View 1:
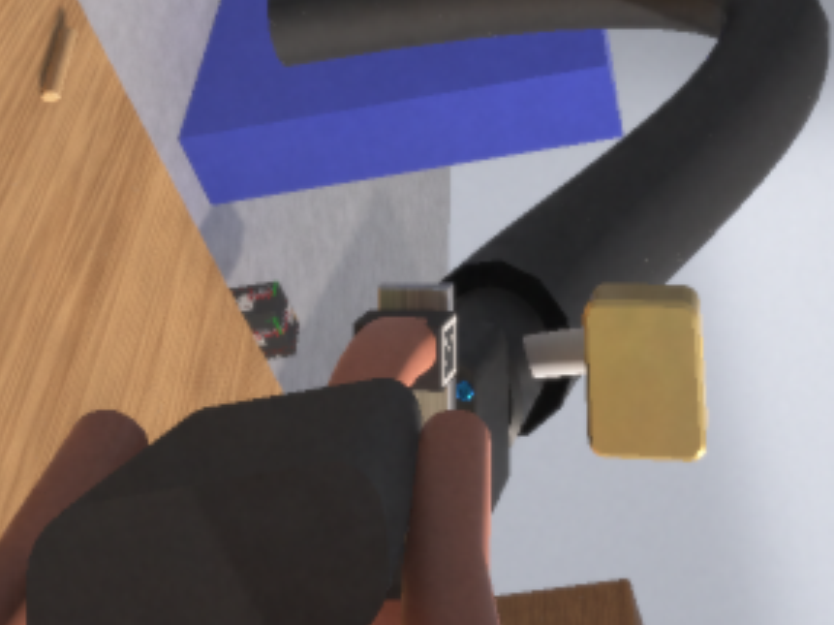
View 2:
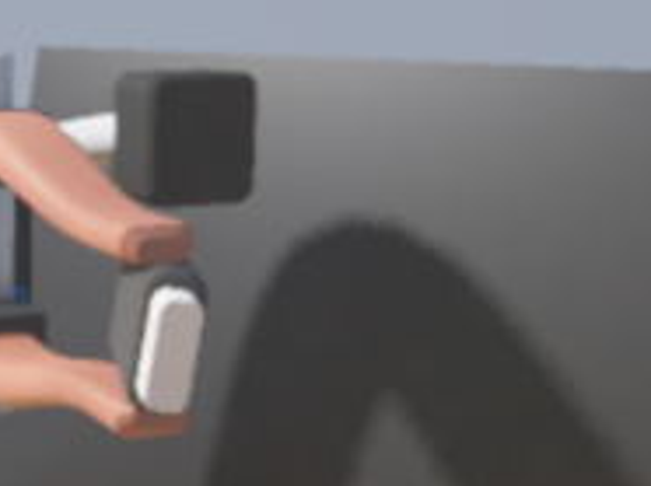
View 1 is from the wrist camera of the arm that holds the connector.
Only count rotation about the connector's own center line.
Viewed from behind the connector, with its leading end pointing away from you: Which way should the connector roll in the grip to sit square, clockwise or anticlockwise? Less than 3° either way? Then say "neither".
clockwise

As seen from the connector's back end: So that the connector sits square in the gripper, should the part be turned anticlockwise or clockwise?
clockwise

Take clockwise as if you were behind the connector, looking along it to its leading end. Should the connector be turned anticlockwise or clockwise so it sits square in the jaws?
clockwise

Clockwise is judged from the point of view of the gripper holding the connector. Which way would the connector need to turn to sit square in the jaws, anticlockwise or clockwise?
clockwise
